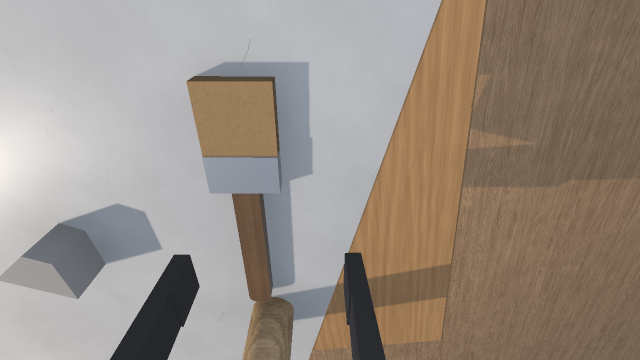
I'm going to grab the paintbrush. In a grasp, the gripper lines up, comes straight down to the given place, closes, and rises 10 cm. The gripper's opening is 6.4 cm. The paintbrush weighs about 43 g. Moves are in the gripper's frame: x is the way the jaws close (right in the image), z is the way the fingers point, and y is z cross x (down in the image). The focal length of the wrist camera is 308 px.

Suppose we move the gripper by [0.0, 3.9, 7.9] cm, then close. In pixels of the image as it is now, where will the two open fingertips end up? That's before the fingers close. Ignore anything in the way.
[245, 224] and [334, 223]

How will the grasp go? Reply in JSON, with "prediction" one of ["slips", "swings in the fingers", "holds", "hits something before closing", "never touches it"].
{"prediction": "hits something before closing"}
